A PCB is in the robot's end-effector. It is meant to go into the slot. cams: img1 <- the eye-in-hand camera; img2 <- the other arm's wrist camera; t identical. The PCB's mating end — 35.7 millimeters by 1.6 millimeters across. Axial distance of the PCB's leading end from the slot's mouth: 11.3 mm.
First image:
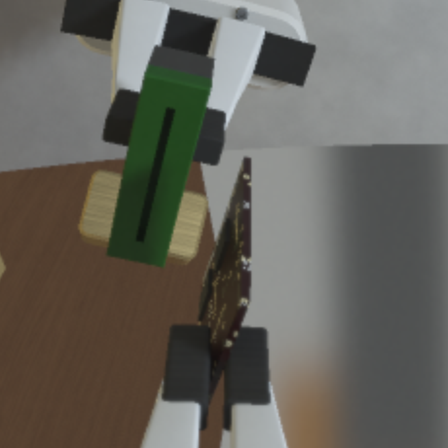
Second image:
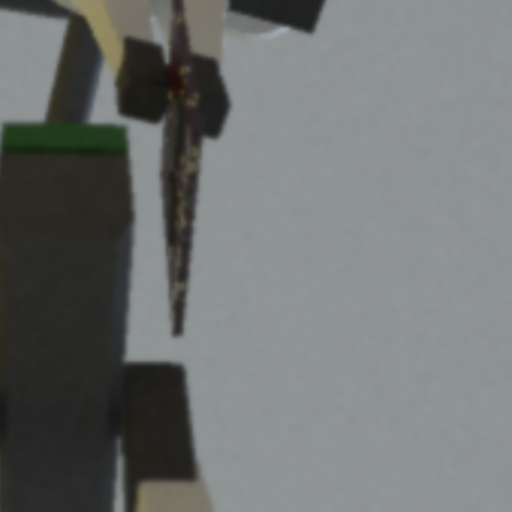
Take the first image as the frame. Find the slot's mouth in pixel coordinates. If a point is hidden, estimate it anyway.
(154, 178)

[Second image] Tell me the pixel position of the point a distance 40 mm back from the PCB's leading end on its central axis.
(172, 102)

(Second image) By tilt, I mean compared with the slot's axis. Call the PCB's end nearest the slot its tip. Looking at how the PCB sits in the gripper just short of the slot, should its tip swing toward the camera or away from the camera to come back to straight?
Its tip should swing 5.0° toward the camera.

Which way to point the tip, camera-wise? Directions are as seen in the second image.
Toward the camera.

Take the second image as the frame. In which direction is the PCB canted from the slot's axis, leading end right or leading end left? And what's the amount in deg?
Left, 1.2 degrees

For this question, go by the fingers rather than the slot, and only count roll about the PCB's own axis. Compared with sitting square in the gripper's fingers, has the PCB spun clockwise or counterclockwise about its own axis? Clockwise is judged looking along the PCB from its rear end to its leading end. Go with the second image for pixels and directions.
Clockwise

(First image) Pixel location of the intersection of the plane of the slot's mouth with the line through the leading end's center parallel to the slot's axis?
(226, 198)

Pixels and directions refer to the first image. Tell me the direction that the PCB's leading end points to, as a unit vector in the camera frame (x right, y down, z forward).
[0.02, -0.75, 0.66]

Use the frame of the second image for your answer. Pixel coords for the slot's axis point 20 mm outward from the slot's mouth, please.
(62, 214)

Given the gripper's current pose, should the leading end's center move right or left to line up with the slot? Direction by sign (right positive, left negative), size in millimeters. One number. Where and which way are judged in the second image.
-17.5

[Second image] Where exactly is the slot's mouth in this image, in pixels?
(60, 290)

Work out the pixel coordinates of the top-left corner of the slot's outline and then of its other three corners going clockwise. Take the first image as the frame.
(166, 107), (175, 109), (143, 242), (135, 240)

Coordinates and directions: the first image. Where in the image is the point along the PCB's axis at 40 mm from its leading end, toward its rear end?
(218, 352)

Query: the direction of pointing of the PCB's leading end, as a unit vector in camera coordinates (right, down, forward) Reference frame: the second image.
[-0.02, 0.73, -0.68]

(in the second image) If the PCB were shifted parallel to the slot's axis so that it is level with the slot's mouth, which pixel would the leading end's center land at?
(193, 287)

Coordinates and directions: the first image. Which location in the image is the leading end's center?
(225, 223)

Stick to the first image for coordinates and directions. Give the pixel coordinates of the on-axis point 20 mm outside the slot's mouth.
(144, 221)

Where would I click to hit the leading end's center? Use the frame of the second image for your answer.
(187, 242)

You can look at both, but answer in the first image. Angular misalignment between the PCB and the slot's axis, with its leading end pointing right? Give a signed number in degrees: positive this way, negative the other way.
0.0

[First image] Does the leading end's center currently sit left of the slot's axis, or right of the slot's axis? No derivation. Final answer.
Right
